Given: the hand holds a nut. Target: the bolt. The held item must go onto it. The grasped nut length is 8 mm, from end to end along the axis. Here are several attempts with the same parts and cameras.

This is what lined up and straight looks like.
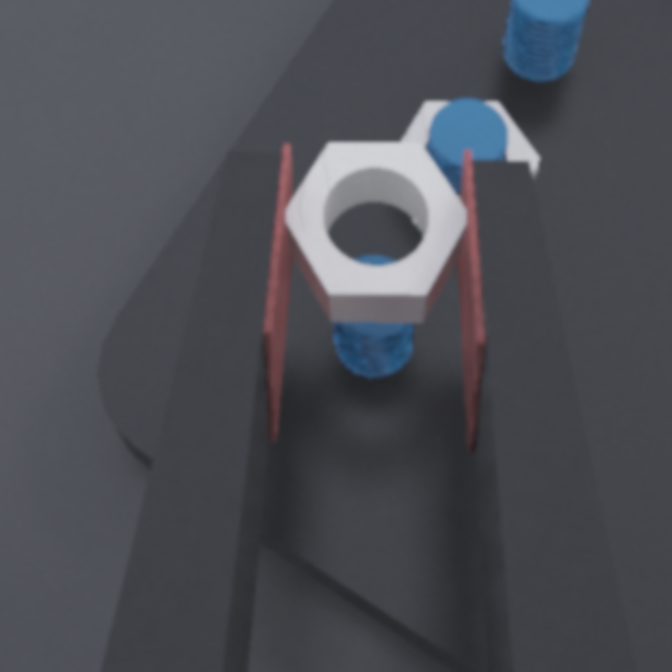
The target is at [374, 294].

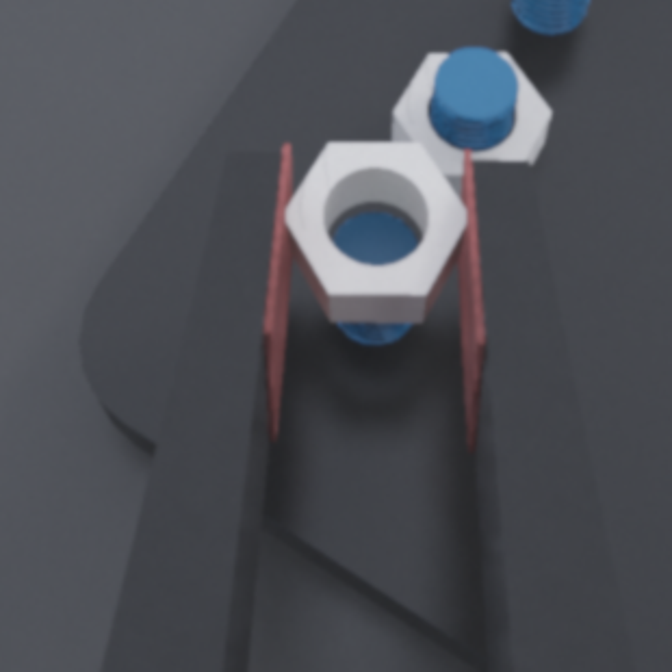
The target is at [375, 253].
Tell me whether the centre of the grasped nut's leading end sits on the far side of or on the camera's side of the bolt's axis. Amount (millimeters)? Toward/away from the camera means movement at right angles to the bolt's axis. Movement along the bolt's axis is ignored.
0.0 mm
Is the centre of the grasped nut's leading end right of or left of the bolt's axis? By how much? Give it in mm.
0.0 mm
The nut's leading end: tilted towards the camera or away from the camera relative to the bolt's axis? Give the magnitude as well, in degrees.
0°
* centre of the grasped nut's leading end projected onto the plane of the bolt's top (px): [375, 253]

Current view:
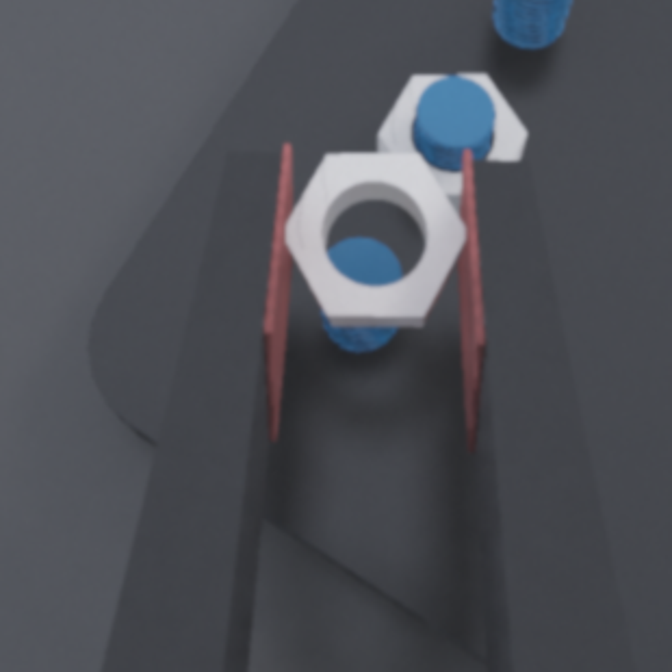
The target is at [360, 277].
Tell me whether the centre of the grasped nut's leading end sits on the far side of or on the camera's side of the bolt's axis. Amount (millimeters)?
camera's side, 0.3 mm
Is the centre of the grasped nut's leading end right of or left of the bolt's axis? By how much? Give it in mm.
right, 1.7 mm
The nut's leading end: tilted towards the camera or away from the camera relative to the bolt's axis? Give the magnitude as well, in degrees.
away, 7°
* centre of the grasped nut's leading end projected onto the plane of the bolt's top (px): [374, 280]

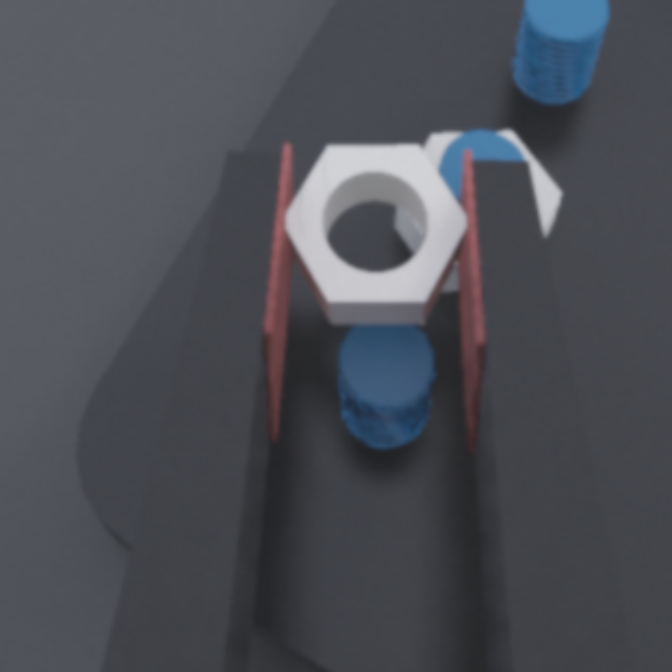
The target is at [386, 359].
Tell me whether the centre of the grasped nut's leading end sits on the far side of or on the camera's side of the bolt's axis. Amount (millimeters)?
far side, 11.4 mm
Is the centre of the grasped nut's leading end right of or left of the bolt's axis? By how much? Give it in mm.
left, 1.5 mm
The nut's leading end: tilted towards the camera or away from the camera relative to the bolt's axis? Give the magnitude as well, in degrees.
away, 4°
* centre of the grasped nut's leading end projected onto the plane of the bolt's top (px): [375, 251]

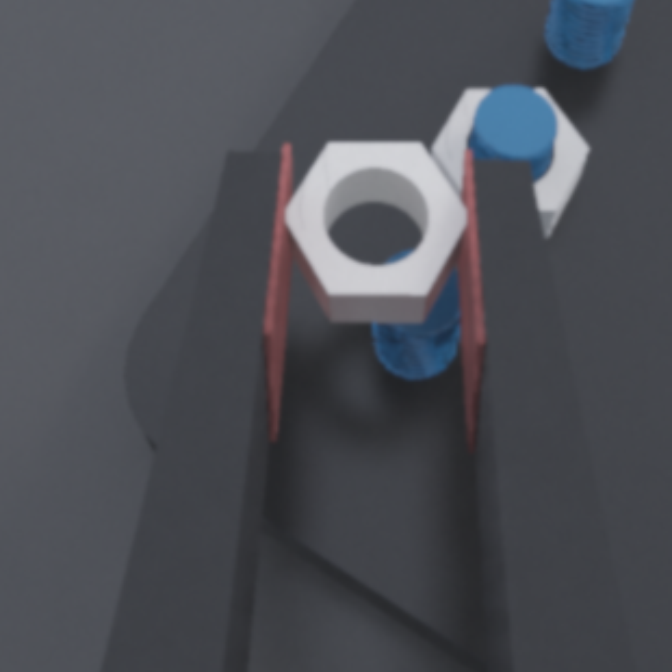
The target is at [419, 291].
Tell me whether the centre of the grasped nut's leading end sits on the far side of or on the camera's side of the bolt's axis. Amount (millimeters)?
far side, 2.0 mm
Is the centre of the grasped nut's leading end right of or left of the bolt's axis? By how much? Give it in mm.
left, 4.9 mm
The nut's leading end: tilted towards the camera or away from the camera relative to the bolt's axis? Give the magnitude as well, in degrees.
0°
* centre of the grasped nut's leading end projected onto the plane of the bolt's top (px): [374, 269]

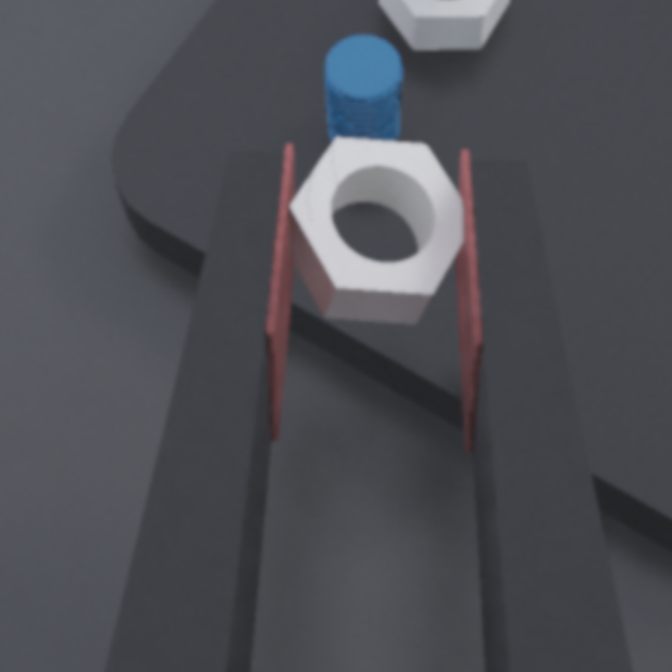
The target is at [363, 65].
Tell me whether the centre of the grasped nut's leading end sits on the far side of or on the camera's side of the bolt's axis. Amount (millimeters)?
camera's side, 29.8 mm
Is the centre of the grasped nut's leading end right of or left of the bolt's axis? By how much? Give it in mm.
right, 0.7 mm
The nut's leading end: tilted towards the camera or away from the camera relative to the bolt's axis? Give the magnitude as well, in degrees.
away, 1°
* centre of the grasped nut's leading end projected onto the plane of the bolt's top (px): [368, 291]

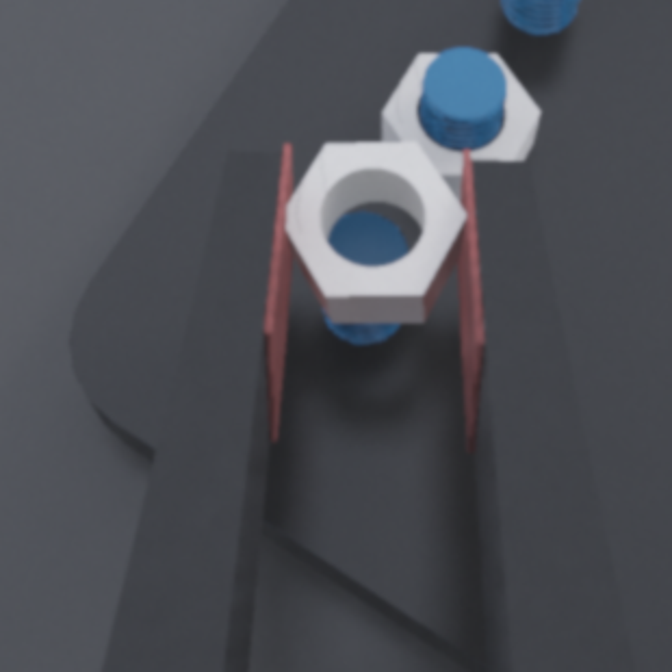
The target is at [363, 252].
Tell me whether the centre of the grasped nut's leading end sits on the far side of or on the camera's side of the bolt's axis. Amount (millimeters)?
camera's side, 0.1 mm
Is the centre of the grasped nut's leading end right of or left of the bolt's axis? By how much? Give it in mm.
right, 1.4 mm
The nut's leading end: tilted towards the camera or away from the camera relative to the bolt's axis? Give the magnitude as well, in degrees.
away, 1°
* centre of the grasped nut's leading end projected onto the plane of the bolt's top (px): [376, 254]

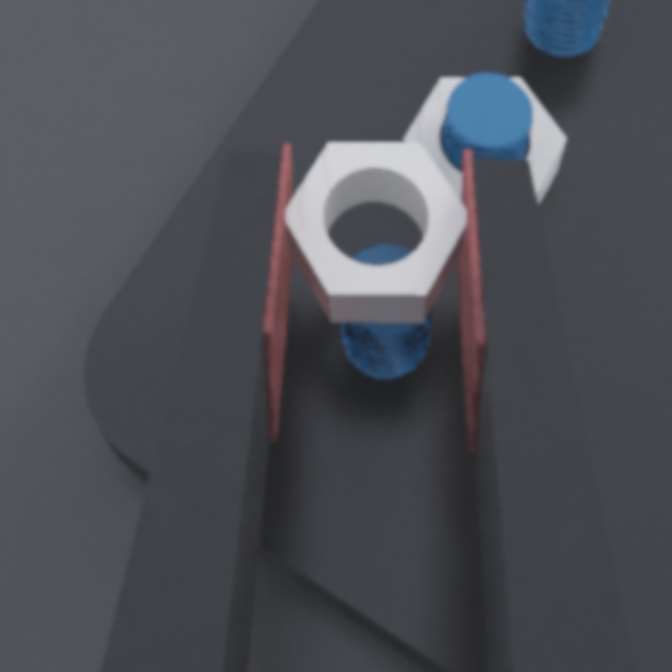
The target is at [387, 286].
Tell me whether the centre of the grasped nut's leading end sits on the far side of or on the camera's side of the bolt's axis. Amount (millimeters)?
far side, 4.0 mm
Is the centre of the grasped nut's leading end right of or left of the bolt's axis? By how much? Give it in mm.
left, 1.3 mm
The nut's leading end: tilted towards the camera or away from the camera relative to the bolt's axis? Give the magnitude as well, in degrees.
0°
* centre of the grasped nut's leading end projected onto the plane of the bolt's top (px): [375, 248]
